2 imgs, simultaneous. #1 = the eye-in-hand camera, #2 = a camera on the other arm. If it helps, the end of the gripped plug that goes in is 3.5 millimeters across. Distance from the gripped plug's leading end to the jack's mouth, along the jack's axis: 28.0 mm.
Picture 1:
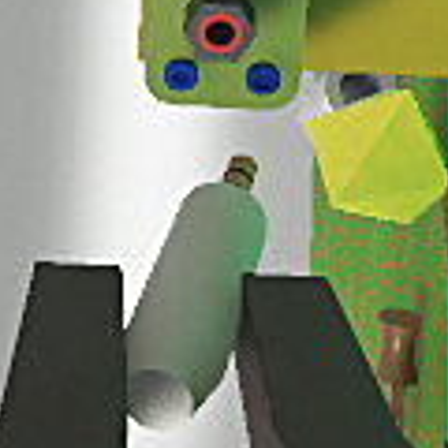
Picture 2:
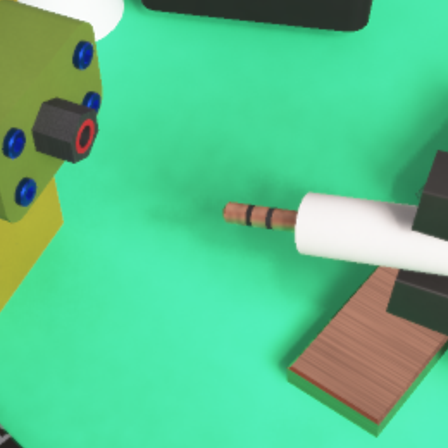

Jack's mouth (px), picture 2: [85, 136]
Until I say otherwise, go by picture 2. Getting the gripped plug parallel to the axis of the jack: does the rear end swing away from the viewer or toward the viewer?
Away
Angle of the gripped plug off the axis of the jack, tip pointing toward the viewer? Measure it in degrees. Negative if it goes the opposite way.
-6
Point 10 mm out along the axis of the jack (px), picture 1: [220, 66]
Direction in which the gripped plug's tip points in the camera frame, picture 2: [-0.91, -0.15, 0.40]
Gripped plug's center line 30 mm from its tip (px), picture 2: [404, 236]
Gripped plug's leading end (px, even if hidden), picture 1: [243, 165]
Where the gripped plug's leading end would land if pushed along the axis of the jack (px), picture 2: [76, 162]
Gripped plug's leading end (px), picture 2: [225, 212]
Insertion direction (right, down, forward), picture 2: [-0.90, -0.32, 0.29]
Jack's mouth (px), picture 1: [219, 33]
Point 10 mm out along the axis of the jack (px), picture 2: [136, 153]
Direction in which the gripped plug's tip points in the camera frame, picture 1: [0.29, -0.32, 0.90]
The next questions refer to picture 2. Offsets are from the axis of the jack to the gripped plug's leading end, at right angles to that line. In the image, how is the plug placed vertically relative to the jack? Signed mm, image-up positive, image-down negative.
-4.7 mm
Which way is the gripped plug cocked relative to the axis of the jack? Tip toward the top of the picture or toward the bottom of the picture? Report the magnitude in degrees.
Down, 10°
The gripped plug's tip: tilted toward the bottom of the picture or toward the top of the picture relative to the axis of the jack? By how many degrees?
Down, 10°
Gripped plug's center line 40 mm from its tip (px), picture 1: [170, 362]
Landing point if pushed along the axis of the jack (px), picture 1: [239, 58]
